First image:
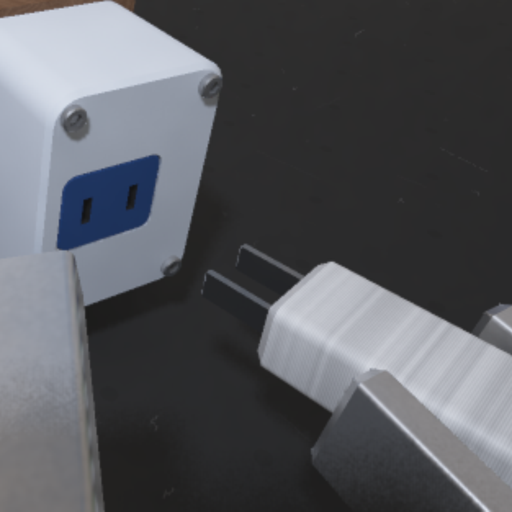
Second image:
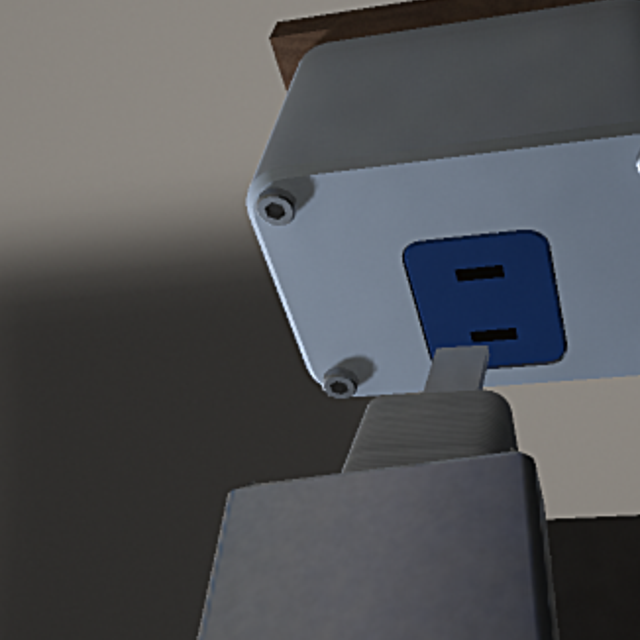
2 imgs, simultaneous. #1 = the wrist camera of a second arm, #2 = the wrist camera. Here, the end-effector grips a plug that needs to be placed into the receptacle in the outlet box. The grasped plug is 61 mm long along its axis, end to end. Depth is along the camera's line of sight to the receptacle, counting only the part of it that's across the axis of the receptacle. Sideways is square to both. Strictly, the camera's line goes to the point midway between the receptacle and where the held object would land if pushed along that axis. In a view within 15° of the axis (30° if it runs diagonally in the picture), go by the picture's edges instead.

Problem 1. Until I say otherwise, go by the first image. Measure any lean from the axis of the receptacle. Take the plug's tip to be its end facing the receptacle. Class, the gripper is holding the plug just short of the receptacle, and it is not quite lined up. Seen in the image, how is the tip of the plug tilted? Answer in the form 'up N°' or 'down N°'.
down 12°
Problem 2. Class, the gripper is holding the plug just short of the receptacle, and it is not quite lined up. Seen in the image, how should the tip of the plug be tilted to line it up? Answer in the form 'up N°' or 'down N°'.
up 12°
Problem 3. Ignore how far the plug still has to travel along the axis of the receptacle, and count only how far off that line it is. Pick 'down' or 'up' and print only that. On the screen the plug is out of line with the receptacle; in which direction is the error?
up
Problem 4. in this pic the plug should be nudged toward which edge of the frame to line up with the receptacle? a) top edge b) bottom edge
b
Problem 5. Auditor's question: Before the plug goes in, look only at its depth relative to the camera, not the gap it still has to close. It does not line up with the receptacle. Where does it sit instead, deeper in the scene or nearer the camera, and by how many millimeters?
Deeper in the scene, 7.2 mm
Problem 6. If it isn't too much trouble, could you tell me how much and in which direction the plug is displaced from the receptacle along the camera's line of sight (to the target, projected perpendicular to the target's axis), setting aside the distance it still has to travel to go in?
7.2 mm away from the camera
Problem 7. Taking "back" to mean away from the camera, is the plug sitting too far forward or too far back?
too far back
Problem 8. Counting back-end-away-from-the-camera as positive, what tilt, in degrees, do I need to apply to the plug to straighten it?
-8 degrees
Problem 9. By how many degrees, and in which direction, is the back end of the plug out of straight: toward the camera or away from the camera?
8°, away from the camera
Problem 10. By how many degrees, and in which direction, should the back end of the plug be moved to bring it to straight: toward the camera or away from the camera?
8°, toward the camera
